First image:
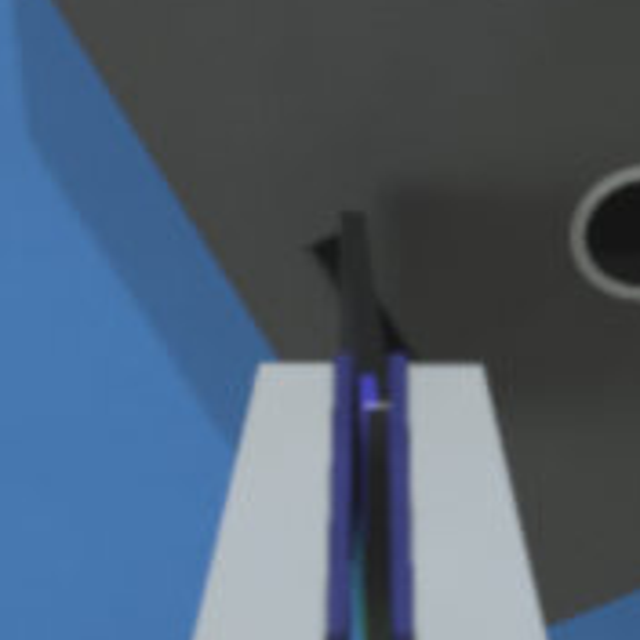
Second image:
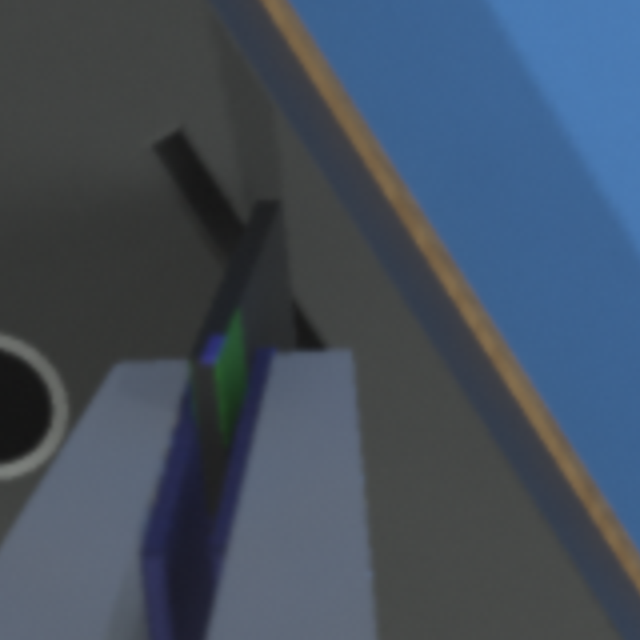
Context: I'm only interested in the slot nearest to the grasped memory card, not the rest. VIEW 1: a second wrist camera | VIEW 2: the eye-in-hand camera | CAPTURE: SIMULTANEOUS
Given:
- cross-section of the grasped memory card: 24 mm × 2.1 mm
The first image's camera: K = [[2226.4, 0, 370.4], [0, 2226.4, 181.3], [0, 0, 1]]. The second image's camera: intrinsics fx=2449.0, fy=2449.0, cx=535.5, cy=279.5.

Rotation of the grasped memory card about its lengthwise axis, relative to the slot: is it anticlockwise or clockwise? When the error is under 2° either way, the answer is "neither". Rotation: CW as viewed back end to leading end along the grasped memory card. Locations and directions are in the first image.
Clockwise
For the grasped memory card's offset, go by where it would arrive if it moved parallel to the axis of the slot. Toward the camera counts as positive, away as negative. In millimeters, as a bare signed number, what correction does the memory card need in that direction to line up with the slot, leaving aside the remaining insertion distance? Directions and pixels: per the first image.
-5.0
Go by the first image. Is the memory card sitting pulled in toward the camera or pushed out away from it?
Pulled in toward the camera, 5.0 mm.
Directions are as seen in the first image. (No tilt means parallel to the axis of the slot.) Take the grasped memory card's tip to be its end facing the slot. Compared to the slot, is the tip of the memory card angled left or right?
Left.
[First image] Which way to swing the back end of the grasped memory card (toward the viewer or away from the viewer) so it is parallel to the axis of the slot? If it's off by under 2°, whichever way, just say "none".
none
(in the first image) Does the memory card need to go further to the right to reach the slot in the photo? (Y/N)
Y
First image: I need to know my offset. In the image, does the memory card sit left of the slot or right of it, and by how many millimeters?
Left of it, 3.1 mm
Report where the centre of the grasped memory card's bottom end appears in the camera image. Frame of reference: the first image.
(351, 329)
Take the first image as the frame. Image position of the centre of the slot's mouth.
(386, 348)
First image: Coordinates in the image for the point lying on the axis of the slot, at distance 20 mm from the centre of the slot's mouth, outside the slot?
(391, 474)
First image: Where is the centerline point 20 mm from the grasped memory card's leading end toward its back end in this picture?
(366, 452)
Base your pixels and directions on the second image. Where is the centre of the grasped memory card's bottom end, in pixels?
(283, 334)
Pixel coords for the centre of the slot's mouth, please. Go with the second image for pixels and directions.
(245, 260)
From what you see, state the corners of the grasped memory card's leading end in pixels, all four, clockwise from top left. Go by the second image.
(256, 199), (282, 198), (308, 463), (284, 464)
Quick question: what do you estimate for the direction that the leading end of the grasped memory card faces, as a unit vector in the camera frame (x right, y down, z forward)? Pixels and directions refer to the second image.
[0.04, -0.38, 0.93]
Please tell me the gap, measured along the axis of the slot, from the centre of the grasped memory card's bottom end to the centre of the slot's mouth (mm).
4.8
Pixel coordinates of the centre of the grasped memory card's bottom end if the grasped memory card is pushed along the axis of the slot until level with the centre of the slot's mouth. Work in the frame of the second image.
(288, 313)
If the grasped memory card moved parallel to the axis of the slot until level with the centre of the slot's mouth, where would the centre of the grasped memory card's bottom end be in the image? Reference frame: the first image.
(351, 302)
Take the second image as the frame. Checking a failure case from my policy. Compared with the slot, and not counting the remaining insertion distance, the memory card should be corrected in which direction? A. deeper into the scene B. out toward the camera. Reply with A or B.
B
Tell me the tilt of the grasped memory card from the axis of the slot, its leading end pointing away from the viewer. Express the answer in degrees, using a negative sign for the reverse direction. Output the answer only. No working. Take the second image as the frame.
-2
